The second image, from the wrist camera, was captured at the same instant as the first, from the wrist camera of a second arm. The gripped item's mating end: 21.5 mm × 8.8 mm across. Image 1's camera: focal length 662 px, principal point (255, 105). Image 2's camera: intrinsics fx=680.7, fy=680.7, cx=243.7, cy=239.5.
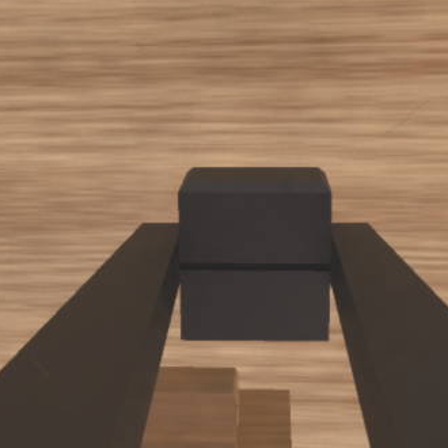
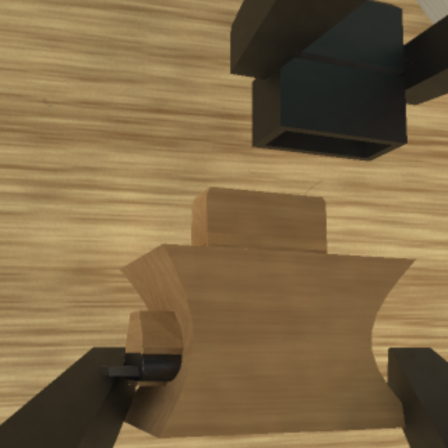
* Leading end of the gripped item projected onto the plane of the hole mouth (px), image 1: (177, 322)
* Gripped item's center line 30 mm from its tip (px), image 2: (259, 374)
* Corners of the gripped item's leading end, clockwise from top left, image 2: (195, 197), (210, 186), (322, 197), (301, 206)
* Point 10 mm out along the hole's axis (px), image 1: (255, 373)
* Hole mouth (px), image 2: (328, 145)
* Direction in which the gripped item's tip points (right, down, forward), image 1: [0.00, -0.99, -0.16]

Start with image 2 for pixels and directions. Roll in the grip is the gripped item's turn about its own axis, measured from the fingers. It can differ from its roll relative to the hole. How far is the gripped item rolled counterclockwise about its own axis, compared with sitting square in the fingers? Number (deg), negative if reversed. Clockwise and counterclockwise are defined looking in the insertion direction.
-23
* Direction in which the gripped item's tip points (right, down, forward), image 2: [0.00, -0.99, 0.16]
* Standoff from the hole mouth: 11.1 mm
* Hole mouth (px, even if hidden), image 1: (255, 322)
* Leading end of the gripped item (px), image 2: (258, 197)

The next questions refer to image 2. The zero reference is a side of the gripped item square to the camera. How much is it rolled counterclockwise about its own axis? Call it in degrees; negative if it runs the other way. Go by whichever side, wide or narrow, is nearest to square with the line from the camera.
-22
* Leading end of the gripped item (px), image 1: (178, 379)
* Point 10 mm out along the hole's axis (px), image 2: (329, 198)
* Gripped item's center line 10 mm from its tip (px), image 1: (179, 428)

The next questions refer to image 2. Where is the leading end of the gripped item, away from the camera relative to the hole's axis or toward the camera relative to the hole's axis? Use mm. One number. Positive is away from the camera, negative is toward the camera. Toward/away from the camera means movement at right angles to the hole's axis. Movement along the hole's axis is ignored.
-6.4

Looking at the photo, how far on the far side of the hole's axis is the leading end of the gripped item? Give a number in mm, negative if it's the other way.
-6.4
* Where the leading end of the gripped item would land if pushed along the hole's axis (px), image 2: (258, 135)

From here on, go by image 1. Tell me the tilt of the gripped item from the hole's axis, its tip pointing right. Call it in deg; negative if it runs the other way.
0
